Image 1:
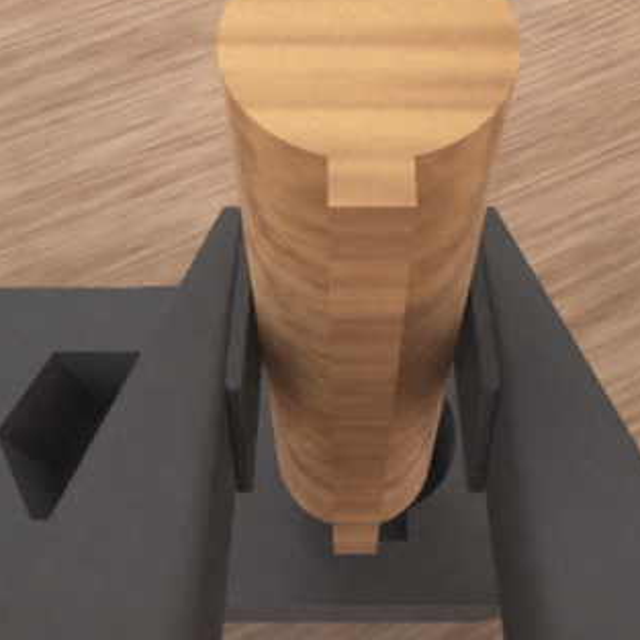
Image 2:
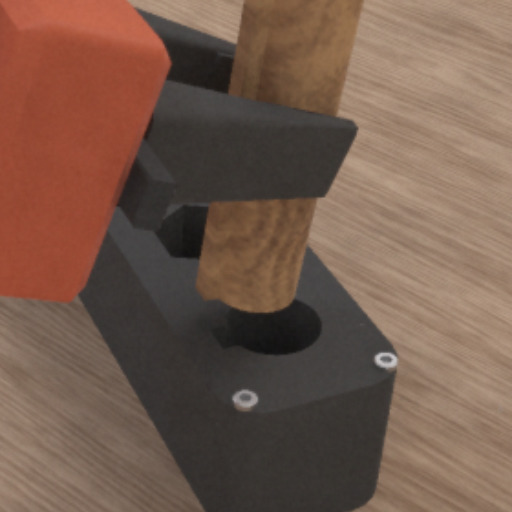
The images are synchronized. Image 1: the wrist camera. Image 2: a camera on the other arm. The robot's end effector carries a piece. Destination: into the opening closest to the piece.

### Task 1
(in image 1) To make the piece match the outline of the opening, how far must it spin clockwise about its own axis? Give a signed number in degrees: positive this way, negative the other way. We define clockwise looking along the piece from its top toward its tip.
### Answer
0
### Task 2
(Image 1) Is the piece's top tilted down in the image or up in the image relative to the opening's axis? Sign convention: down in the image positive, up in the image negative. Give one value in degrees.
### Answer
-7
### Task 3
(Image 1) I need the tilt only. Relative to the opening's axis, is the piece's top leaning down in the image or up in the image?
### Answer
Up
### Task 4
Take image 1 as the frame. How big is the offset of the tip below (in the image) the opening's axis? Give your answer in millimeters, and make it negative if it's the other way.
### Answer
5
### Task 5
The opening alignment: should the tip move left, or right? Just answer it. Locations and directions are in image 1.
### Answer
Right
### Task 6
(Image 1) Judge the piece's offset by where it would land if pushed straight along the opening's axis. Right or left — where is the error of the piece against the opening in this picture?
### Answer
Left
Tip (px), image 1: (353, 449)
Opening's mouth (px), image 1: (376, 431)
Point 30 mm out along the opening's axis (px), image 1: (380, 380)
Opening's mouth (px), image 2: (273, 324)
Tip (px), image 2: (252, 286)
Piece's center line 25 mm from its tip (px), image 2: (269, 200)
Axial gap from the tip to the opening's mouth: 11 mm
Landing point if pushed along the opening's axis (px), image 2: (249, 320)
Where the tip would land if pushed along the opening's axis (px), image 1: (354, 464)
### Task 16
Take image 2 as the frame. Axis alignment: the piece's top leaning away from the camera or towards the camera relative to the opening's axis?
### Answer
Away
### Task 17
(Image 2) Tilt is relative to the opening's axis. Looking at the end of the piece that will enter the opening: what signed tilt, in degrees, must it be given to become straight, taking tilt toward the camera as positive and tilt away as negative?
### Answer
-3°
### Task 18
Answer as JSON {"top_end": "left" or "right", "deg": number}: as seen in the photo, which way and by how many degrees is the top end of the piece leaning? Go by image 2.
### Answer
{"top_end": "right", "deg": 7}
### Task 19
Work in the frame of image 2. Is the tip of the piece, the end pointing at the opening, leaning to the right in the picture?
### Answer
No
